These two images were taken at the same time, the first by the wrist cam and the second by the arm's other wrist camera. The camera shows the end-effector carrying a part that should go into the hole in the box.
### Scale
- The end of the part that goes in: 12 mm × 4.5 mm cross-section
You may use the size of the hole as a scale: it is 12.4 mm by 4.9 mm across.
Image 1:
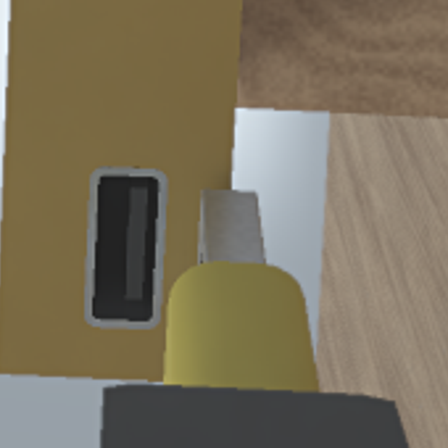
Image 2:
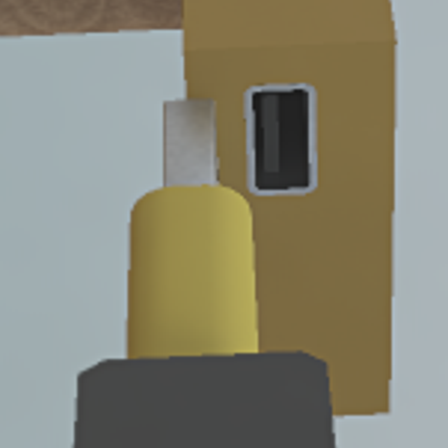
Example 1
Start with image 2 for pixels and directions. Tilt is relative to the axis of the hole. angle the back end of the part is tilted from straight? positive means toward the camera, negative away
+4°
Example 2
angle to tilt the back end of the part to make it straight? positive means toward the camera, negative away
-4°
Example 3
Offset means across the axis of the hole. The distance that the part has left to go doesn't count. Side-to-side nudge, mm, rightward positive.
8.1 mm
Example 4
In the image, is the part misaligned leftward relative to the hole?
Yes
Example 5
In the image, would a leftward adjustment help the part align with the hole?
No
